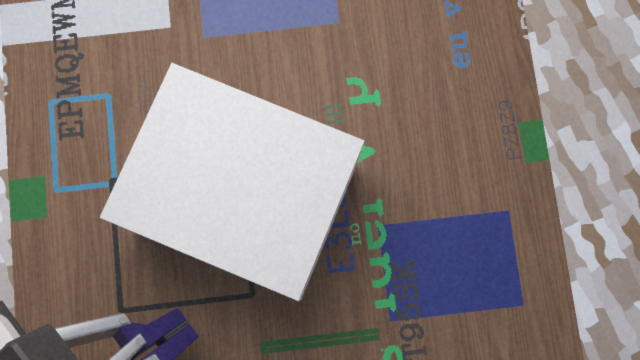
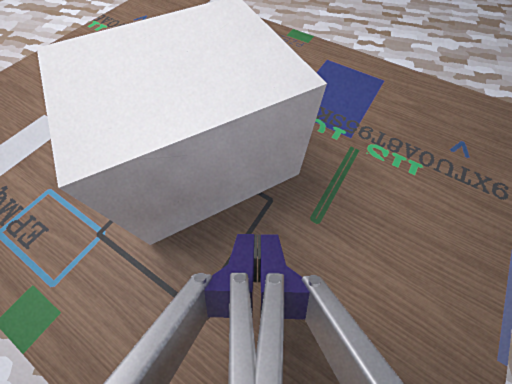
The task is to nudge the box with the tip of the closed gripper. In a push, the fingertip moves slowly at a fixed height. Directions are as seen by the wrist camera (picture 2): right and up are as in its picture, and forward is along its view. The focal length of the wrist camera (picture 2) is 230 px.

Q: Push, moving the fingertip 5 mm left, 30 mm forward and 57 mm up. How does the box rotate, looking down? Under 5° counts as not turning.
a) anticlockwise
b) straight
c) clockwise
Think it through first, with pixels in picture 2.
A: The push goes from [257, 246] to [249, 148].
In picture 2, it goes mostly up.
The center of mass is at [192, 122]. Projected to the push's height, it's at [196, 133].
The push's line passes right of the center of mass.
Pushing up, right of the center of mass, turns it counterclockwise.
Answer: a

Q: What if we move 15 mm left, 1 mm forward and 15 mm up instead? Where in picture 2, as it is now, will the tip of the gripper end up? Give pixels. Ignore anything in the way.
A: [228, 217]

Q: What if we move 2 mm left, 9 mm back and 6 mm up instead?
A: [252, 237]

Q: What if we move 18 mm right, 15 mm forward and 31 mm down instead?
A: [287, 291]

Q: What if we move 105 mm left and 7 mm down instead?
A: [57, 258]
